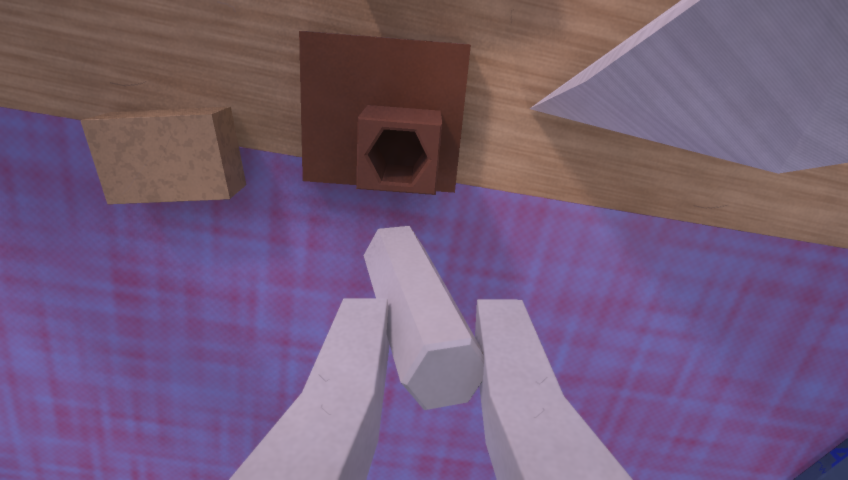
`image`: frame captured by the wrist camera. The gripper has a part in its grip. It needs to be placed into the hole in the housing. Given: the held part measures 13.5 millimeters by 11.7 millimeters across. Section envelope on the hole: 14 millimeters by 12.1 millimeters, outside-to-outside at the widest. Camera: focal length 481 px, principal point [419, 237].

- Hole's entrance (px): [397, 157]
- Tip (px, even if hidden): [394, 250]
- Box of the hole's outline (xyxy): [369, 130, 426, 184]
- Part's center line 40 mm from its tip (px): [445, 369]
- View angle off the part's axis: 28°
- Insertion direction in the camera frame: [0.02, -0.40, 0.92]

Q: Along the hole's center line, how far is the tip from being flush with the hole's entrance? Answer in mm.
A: Can't tell exactly from nearly end-on: about 7 to 19 mm. A look from the side would settle it.
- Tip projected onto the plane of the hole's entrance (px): [397, 228]

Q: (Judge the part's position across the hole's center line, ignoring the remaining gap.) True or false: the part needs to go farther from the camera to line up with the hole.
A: False

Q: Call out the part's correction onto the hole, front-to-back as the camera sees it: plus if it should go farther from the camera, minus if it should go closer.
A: -17.1 mm

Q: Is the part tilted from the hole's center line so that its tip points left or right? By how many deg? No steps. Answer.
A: Left, 14°

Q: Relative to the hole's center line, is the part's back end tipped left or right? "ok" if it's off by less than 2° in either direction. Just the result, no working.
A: Right

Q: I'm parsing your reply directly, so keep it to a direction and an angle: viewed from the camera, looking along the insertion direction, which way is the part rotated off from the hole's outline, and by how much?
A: counterclockwise 5°

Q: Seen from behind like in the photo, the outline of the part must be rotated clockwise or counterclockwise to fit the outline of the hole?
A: clockwise
